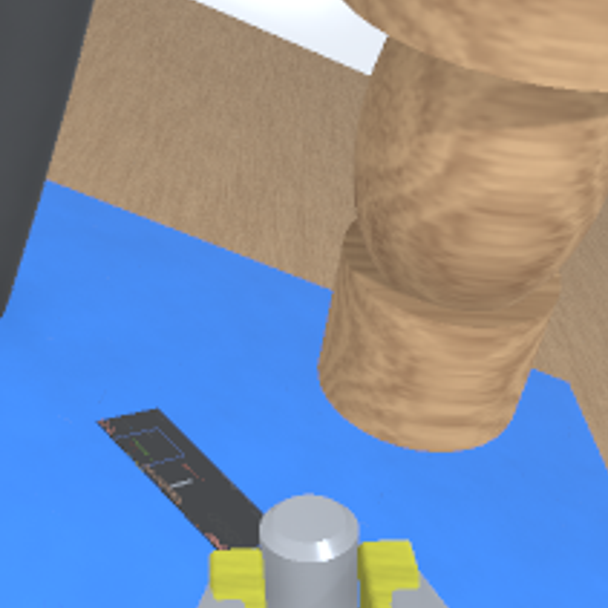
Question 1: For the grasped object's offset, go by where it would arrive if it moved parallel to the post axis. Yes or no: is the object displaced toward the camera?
Yes

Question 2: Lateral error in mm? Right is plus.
14.9 mm

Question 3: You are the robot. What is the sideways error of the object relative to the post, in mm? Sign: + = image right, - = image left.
+14.9 mm

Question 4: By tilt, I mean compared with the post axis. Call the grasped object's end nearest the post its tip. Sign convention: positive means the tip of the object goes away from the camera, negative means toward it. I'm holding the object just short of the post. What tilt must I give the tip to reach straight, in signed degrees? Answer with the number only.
-7

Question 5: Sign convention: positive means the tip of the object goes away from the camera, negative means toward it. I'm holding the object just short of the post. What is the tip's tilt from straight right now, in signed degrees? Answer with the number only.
7

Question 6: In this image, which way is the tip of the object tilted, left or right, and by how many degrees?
Left, 10 degrees

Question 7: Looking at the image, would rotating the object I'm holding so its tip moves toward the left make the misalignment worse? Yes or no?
Yes

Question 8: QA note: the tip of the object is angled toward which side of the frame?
Left
